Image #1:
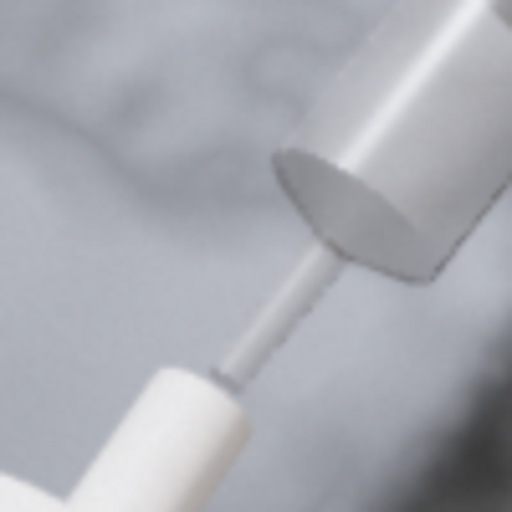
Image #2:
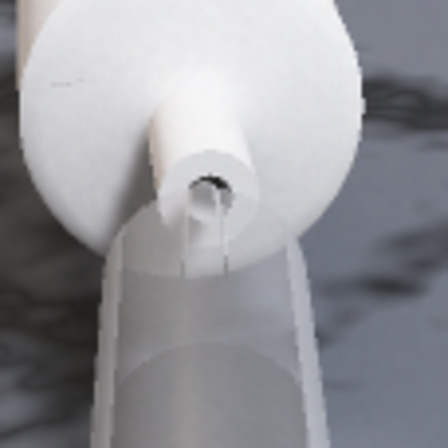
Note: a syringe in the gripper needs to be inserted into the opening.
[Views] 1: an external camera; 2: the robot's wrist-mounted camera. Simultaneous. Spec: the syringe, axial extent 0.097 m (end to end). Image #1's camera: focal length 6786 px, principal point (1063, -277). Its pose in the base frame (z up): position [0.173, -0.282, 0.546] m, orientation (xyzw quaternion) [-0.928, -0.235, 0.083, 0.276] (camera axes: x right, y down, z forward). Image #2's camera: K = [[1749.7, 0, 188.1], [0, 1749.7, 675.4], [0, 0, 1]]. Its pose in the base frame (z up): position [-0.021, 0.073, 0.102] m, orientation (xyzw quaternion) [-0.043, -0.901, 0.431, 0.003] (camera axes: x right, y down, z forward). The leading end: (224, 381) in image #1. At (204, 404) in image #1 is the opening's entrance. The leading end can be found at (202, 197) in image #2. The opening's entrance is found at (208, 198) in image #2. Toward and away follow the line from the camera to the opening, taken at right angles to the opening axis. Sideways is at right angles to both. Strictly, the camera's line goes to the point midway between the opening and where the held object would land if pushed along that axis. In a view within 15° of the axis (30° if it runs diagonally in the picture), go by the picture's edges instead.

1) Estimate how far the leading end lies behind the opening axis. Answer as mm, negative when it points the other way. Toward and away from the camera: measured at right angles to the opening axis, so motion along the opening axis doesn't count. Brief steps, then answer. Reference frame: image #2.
Image #2: leading end at (202, 197), opening at (208, 198)
Image #1: leading end at (224, 381), opening at (204, 404)
Let g be the gap along the axis, d the offset away from image #2's camera, and s the offset to the right in image #2
s ≈ -0.6 mm
In image #2 it looks -0.2 mm out along the axis: 0.41 g + 0.91 d = -0.2
In image #1 it looks 2.6 mm out along the axis: 0.94 g - 0.33 d - 0.07 s = 2.6
Solving: g = 2.3 mm, d = -1.2 mm
So: -1.2
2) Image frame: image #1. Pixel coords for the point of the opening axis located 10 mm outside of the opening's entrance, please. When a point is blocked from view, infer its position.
(267, 313)
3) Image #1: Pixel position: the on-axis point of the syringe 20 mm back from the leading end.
(363, 206)
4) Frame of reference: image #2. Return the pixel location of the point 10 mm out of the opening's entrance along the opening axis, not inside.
(218, 243)
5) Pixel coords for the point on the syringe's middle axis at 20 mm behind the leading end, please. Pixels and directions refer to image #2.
(205, 291)
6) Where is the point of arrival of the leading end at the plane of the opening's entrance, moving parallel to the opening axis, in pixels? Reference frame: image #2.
(200, 188)
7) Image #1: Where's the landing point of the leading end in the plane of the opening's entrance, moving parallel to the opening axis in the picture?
(210, 401)
